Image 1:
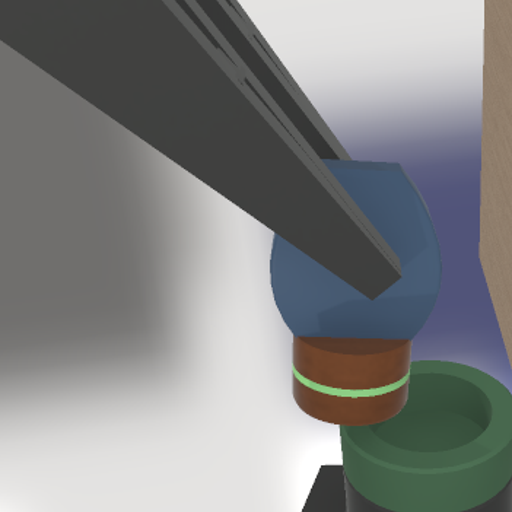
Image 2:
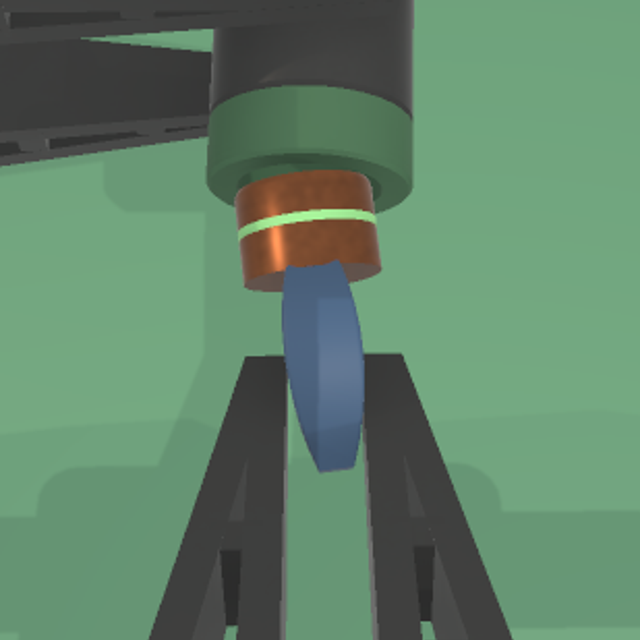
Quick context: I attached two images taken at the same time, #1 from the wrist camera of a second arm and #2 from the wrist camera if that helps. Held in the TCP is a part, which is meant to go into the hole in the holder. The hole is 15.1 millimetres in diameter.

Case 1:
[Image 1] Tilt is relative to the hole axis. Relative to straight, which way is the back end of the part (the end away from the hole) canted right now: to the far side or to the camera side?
Far side

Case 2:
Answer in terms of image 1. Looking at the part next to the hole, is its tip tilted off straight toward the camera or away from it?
Its tip is tilted off toward the camera.

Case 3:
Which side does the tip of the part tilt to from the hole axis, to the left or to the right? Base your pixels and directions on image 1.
Left

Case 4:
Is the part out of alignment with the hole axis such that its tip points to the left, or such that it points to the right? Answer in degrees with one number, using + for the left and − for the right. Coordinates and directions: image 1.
+6

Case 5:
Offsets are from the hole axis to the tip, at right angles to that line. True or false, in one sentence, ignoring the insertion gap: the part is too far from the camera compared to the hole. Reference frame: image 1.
False, it is not too far from the camera.

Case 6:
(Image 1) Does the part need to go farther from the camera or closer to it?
Farther from the camera, by 0.8 mm.
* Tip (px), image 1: x=350, y=397
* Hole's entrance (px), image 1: x=428, y=410
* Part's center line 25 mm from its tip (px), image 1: x=359, y=184
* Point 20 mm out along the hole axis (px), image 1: x=426, y=262
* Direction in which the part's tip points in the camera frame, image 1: [-0.08, 0.87, 0.49]
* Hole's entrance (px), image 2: x=309, y=189
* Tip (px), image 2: x=302, y=187
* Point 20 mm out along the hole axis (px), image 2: x=304, y=379
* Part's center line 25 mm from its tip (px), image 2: x=333, y=448
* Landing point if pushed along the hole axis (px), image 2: x=303, y=157
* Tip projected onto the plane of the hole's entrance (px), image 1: x=352, y=418
